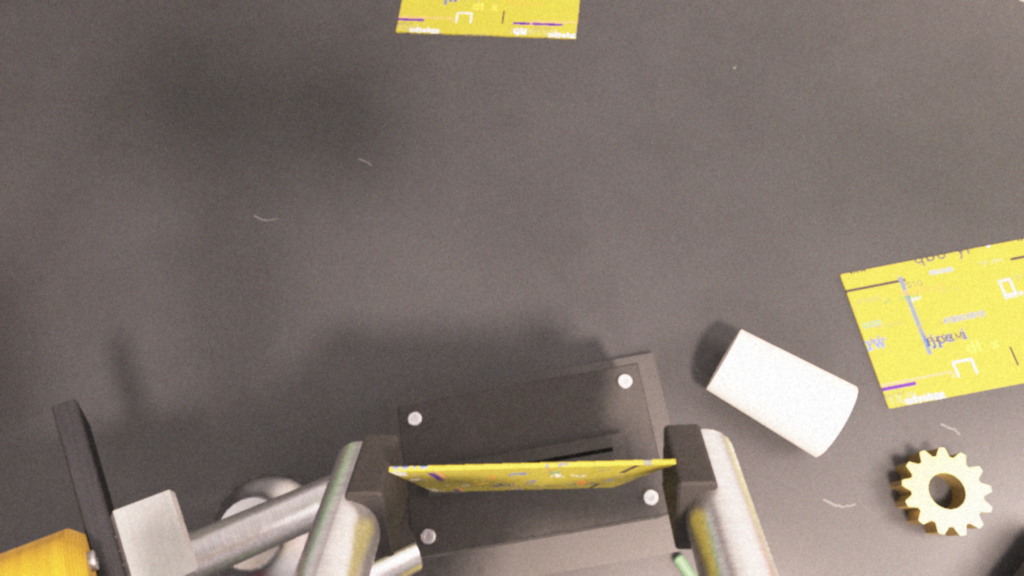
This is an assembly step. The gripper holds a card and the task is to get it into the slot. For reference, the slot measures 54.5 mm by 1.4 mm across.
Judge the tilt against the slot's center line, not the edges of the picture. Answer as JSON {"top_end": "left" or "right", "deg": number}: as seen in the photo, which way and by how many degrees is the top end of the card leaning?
{"top_end": "right", "deg": 5}
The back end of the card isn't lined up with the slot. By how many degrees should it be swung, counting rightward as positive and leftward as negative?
-5°
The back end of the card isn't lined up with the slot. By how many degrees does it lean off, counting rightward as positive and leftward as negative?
+5°
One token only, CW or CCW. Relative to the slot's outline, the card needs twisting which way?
CCW
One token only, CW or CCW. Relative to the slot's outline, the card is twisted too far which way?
CW
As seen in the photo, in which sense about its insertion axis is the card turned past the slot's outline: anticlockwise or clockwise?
clockwise
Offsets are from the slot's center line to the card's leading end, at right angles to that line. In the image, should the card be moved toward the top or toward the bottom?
Top
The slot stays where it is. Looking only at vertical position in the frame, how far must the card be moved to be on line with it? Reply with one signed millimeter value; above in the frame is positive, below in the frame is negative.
+7 mm
